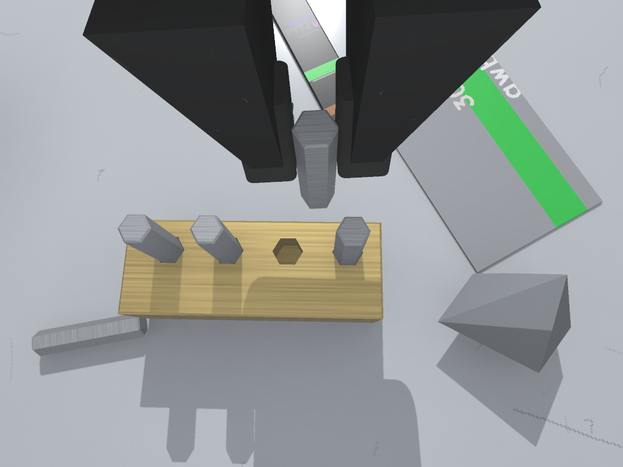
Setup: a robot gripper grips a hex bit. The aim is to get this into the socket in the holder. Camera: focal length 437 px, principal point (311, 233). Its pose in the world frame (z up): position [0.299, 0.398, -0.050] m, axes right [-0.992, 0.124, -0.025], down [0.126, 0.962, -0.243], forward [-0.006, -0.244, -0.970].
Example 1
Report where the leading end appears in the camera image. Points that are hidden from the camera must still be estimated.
(317, 195)
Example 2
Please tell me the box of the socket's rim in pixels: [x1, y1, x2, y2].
[273, 238, 302, 264]
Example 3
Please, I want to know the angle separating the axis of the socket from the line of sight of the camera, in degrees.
13
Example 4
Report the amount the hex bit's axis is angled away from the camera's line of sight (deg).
19
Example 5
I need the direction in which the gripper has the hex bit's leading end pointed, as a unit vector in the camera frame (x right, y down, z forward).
[0.02, 0.24, 0.97]
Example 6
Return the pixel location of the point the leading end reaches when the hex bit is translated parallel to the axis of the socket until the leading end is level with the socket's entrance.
(318, 220)
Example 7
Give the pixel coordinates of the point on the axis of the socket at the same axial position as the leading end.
(280, 232)
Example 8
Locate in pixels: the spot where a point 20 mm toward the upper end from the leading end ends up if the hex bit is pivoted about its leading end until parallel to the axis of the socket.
(316, 164)
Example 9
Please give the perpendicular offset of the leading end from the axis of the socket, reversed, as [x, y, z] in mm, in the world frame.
[10.5, 8.4, 0.0]
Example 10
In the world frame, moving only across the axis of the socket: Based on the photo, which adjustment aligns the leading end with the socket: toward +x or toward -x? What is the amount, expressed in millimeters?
10 mm +x
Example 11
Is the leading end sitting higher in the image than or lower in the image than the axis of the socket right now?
higher
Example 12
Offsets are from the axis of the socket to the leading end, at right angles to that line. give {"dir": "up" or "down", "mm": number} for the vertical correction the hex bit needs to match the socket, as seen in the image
{"dir": "down", "mm": 10}
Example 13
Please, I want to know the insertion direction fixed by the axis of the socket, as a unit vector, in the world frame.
[0.00, 0.00, -1.00]
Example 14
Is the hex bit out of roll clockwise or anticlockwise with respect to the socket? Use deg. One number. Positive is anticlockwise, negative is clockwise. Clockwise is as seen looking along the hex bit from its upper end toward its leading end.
4
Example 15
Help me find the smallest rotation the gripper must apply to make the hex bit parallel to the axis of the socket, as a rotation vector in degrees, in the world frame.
[0, 0, 0]
